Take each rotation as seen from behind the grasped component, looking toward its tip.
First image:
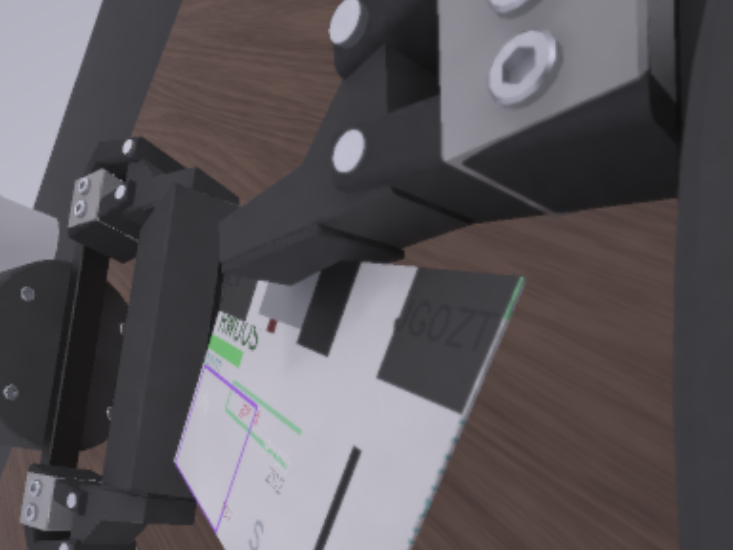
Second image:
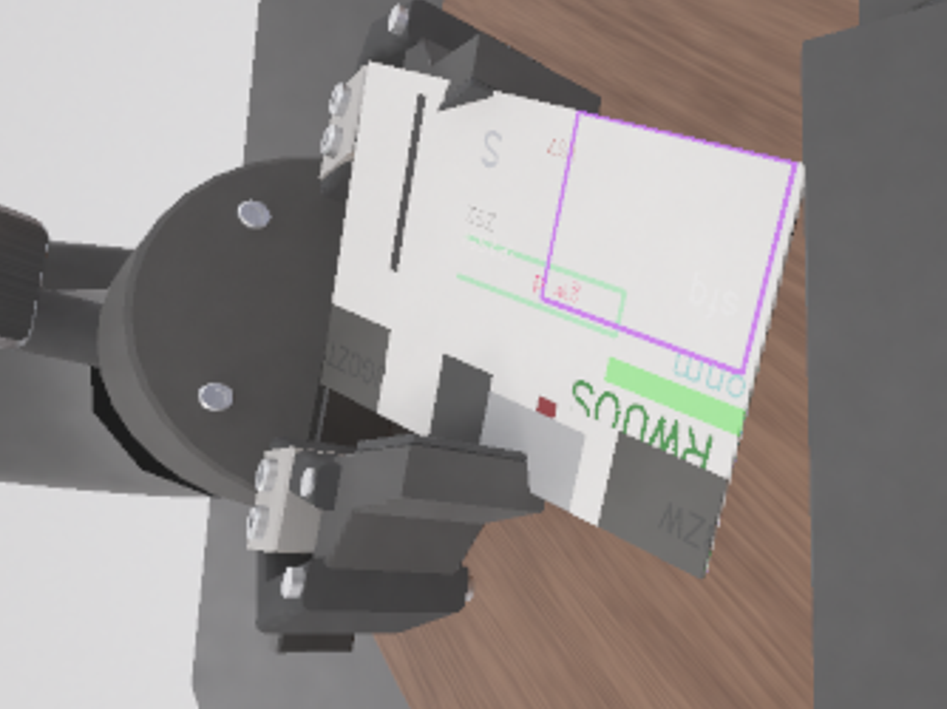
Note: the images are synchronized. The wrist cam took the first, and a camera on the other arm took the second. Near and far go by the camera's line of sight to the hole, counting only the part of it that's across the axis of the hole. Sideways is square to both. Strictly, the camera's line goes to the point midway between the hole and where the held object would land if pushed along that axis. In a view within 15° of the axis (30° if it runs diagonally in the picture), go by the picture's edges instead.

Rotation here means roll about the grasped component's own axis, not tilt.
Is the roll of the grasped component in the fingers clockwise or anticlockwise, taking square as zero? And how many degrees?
Clockwise, 14.0 degrees
